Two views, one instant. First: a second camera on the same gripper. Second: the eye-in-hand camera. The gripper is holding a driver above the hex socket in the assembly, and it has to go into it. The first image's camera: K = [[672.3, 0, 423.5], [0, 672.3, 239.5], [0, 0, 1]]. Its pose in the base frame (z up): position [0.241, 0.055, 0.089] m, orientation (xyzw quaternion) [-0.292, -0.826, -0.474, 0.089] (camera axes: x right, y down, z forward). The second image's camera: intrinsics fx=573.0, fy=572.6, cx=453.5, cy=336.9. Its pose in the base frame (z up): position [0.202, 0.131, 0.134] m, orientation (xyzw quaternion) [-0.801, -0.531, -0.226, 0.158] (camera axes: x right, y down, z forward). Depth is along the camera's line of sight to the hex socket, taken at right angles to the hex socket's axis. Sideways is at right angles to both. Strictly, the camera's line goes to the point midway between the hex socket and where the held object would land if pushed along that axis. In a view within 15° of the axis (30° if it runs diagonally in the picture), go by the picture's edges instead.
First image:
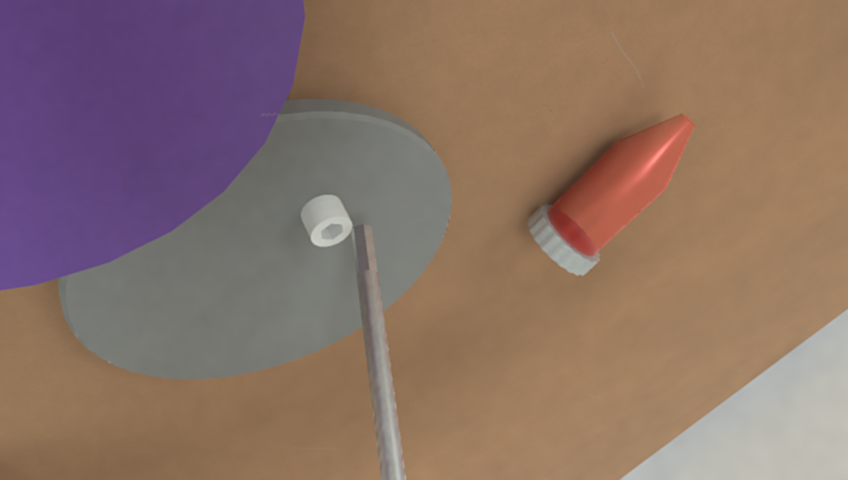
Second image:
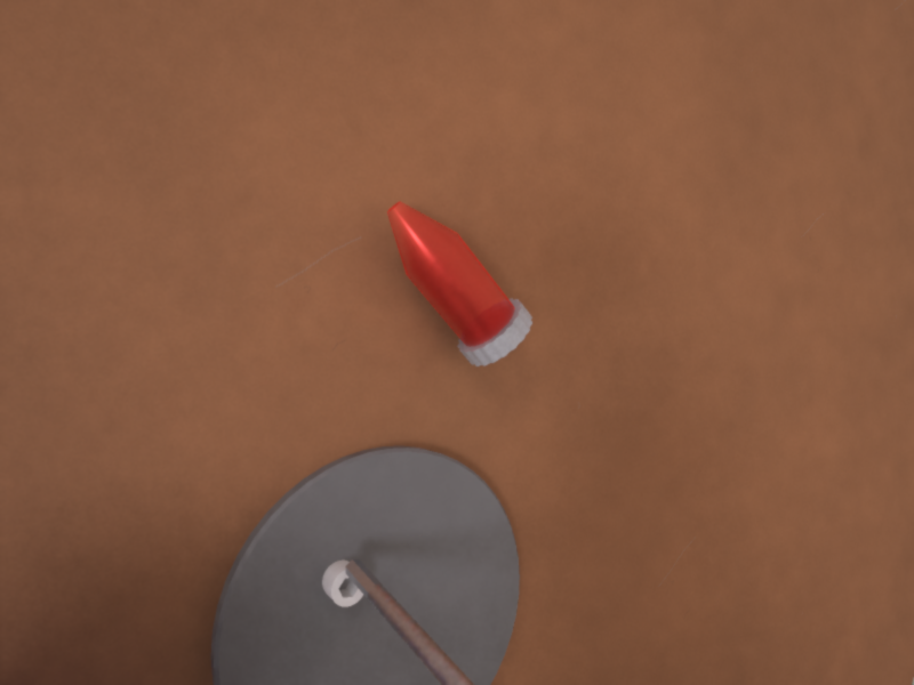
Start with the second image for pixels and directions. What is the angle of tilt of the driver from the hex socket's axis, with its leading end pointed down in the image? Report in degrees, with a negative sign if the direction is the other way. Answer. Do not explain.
-5

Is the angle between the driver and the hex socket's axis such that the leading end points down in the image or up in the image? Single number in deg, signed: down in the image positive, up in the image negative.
-5

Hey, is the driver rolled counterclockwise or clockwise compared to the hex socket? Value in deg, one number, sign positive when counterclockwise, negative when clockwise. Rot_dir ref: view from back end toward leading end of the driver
-11

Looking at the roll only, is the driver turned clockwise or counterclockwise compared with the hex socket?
Clockwise

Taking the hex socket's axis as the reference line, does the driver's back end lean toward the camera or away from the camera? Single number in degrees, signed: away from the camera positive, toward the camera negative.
+18

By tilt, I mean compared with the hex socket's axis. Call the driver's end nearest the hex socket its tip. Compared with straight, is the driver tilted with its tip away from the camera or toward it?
It's tilted with its tip toward the camera.
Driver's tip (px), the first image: [361, 227]
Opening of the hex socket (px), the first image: [331, 231]
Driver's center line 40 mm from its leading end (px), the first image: [388, 437]
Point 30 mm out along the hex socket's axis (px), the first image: [394, 360]
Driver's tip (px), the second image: [352, 565]
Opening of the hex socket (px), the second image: [349, 587]
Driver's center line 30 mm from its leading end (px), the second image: [432, 656]
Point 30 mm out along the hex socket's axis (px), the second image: [411, 646]
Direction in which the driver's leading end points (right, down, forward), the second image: [-0.63, -0.27, 0.73]
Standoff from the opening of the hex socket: 1.7 mm
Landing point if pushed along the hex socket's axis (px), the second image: [349, 563]
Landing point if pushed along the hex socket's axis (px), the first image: [357, 221]

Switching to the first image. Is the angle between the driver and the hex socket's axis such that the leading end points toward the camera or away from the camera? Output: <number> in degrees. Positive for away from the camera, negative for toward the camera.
-7

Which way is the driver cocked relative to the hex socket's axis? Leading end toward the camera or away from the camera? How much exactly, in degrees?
Toward, 7°
